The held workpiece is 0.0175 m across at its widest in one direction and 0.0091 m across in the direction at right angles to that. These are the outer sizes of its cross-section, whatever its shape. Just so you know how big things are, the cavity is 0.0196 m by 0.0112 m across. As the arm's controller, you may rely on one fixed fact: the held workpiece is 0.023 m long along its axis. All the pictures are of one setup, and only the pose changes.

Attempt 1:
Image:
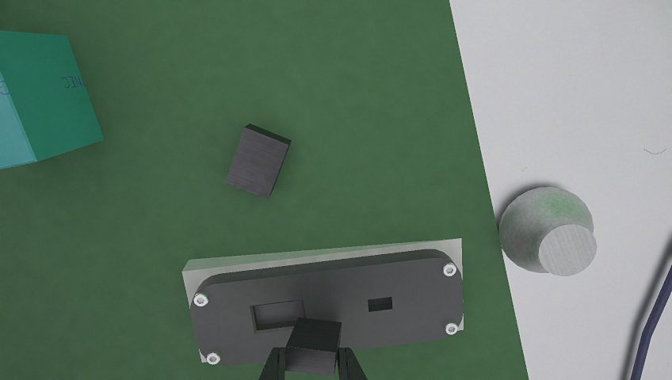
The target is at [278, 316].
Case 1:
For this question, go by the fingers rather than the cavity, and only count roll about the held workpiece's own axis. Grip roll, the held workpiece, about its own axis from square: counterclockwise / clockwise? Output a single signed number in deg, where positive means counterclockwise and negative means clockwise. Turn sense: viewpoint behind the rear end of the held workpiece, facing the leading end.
-1

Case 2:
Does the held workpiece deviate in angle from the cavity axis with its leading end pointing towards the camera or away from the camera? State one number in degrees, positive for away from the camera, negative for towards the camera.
7
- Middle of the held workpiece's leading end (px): [319, 330]
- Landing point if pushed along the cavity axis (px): [318, 326]
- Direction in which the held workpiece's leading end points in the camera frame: [0.10, -0.15, 0.98]

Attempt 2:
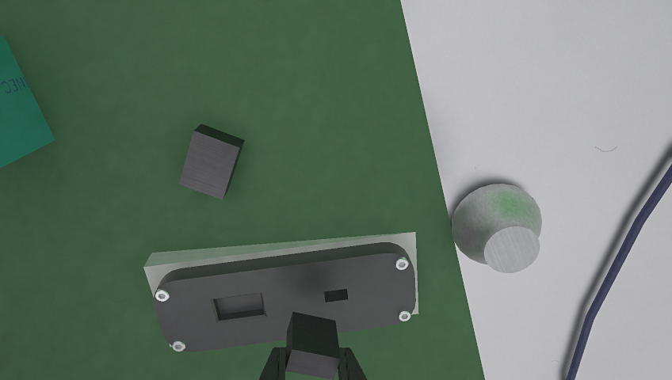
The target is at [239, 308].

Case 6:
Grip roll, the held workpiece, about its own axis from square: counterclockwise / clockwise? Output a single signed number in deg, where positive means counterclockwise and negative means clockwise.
-12

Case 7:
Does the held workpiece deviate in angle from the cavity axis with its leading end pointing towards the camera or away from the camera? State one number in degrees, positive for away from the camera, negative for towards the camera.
7
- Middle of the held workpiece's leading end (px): [311, 325]
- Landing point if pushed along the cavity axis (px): [310, 305]
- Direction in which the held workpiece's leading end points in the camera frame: [-0.08, -0.29, 0.95]

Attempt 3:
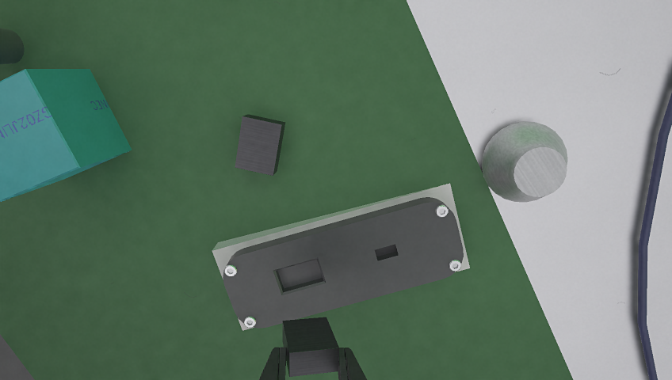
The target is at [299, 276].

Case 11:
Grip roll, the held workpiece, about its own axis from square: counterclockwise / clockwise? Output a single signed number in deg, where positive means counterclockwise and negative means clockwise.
2

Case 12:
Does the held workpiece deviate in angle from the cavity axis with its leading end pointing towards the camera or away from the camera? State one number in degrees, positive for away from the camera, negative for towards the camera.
4
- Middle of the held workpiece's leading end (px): [304, 329]
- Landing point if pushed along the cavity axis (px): [307, 295]
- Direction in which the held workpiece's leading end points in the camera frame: [-0.21, -0.19, 0.96]

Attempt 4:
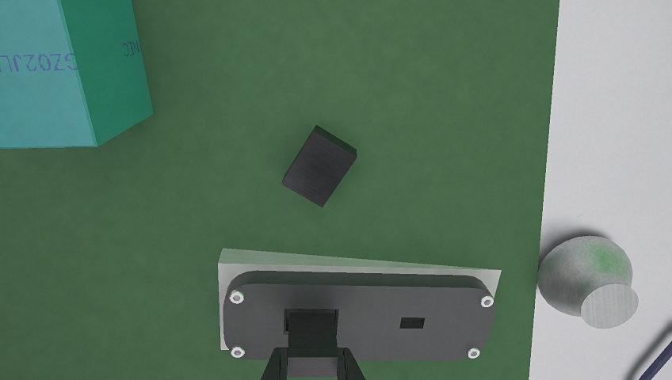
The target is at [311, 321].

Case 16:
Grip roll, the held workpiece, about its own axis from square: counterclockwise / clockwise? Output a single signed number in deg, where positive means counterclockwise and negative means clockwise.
0

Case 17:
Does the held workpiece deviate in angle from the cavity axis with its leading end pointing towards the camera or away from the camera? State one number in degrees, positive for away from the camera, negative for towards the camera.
0
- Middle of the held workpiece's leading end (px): [311, 322]
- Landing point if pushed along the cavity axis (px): [311, 321]
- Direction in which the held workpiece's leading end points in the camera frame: [-0.07, -0.40, 0.91]

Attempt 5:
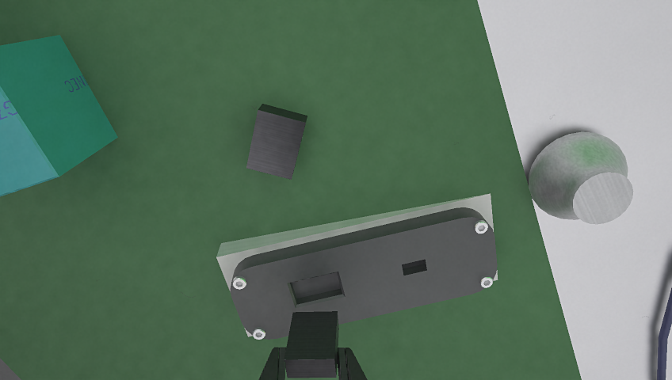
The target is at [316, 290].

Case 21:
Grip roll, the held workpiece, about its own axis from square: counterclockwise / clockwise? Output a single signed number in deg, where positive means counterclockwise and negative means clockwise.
9

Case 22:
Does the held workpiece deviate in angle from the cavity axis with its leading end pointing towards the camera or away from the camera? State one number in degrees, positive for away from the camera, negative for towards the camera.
-4
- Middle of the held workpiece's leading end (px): [316, 320]
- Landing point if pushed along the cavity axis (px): [315, 303]
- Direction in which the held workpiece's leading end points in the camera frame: [0.04, -0.47, 0.88]

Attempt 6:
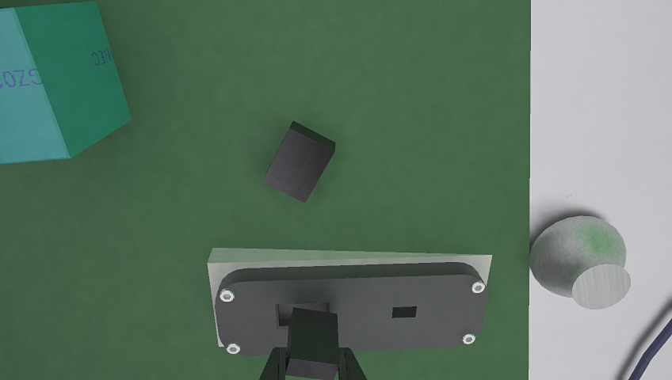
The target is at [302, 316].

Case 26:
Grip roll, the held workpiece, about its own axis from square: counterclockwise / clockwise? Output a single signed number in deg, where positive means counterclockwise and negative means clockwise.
-9

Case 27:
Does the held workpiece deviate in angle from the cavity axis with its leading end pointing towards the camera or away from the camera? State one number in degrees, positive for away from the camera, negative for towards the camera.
-7
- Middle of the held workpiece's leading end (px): [312, 318]
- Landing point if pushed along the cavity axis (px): [312, 313]
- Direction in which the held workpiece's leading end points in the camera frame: [-0.03, -0.53, 0.85]

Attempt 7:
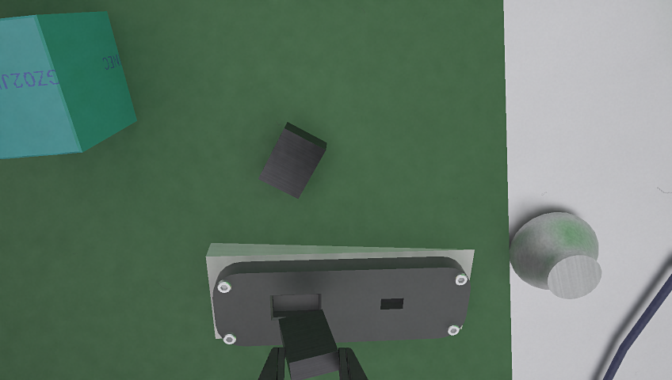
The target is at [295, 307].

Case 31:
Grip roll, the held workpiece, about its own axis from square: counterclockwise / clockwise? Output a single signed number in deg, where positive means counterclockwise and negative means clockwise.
7
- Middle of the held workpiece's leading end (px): [301, 323]
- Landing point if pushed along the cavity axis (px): [301, 302]
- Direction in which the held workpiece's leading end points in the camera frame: [-0.27, -0.39, 0.88]
